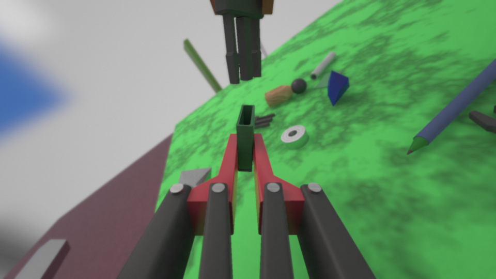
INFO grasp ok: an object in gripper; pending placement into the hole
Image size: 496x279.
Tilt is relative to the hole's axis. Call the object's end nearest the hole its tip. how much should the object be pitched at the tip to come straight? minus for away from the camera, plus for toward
-4°

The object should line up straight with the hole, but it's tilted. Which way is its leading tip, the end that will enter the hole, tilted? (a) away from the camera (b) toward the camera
b

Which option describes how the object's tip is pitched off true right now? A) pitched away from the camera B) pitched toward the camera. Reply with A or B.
B

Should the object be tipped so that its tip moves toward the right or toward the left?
Its tip should move toward the left.

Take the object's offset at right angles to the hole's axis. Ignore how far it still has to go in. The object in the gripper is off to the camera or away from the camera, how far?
Away from the camera, 3.7 mm.
